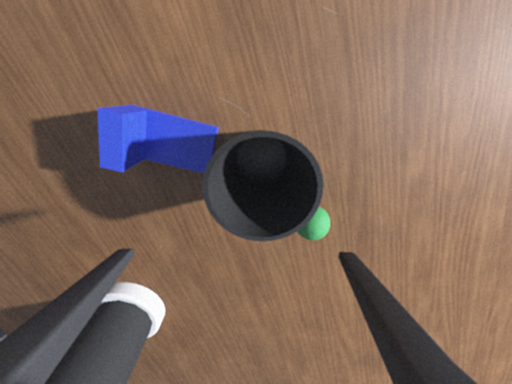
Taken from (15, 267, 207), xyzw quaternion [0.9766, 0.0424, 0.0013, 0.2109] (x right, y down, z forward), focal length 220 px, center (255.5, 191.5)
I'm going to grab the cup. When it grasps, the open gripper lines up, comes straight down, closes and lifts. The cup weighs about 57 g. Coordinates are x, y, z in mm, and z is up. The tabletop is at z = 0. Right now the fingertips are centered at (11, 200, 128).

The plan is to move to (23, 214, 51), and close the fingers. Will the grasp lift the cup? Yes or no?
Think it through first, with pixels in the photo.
Open fingertips: (200, 169) and (325, 171)
Their height above the table: 51 mm
Way in: clear.
The fingers overlap it by 28 mm from their tips.
Width at the pads: 74 mm
Once gripped, the pads press on it about 10° from head-on.
Weight: about 57 g
Center of mass: (262, 170), 5 mm horizontally from the middle of where it's gripped
The pads can hold that.
Answer: Yes

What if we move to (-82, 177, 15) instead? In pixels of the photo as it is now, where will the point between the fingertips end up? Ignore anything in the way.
(150, 186)

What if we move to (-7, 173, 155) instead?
(179, 352)

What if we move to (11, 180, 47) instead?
(244, 207)

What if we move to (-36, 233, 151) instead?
(72, 203)

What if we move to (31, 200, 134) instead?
(282, 265)

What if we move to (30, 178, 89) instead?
(269, 242)

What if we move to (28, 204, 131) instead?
(275, 253)

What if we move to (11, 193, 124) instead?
(235, 259)
